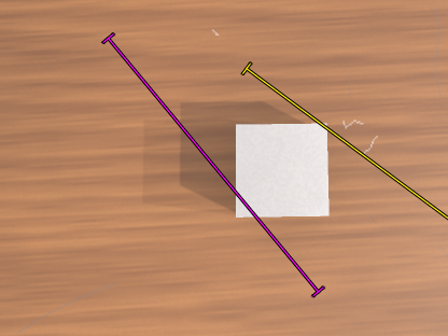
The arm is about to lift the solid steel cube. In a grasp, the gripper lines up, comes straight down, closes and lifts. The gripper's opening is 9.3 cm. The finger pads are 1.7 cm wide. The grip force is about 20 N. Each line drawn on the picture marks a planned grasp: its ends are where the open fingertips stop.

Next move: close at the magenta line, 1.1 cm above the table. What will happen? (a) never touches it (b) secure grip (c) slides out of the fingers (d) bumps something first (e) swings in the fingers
c
